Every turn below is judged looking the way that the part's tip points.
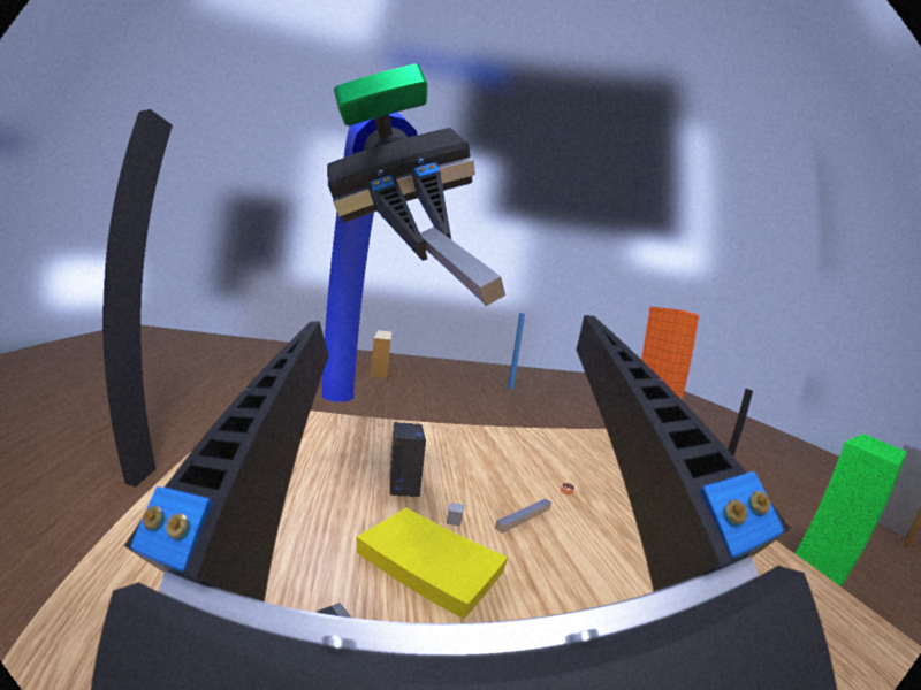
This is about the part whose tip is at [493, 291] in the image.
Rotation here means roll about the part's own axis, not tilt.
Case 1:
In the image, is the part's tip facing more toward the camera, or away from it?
toward
